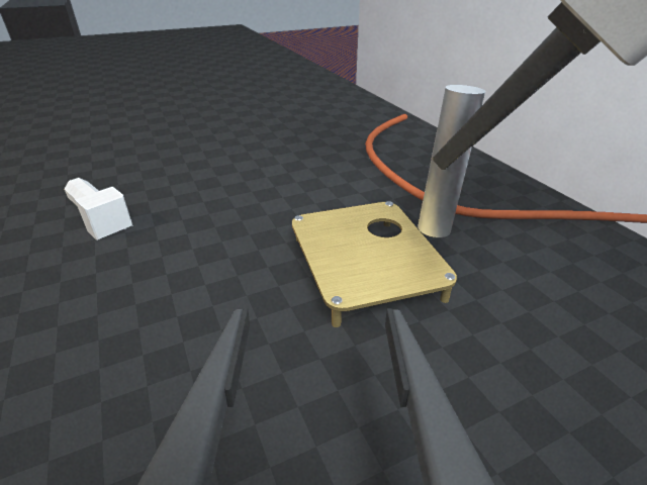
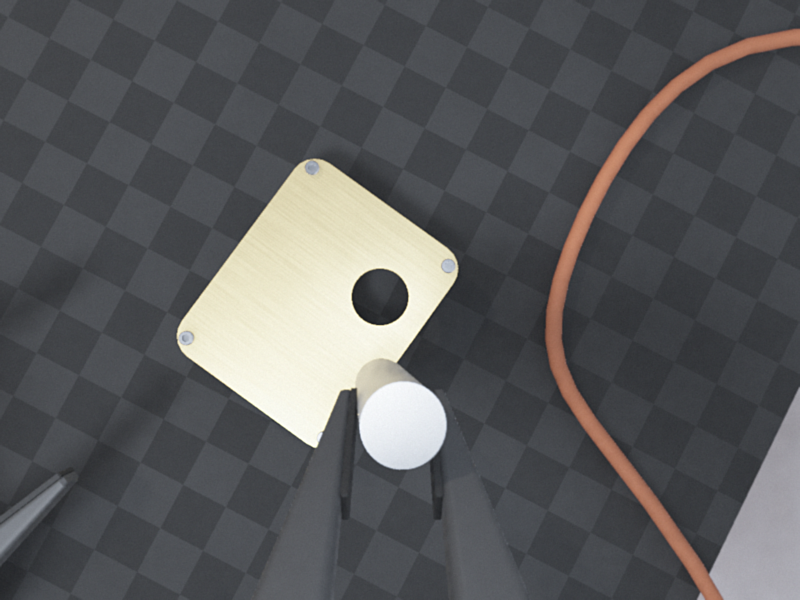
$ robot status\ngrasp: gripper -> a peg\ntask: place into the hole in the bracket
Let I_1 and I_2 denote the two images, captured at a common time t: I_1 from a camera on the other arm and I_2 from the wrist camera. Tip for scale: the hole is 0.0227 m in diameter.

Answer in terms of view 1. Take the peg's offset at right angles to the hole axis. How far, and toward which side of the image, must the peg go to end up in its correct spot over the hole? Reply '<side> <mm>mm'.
left 30.0mm
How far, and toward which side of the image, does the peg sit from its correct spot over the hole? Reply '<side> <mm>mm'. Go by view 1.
right 30.0mm
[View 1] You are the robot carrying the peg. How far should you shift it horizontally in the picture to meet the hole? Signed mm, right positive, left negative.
-30.0 mm
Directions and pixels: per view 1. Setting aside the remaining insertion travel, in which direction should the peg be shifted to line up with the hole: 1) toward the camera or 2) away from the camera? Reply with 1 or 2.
2
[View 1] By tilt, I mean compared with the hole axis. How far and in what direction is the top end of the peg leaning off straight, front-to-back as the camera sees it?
4.2° away from the camera
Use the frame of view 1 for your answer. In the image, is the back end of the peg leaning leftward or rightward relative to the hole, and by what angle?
Rightward, 2.1°
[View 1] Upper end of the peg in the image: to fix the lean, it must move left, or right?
left
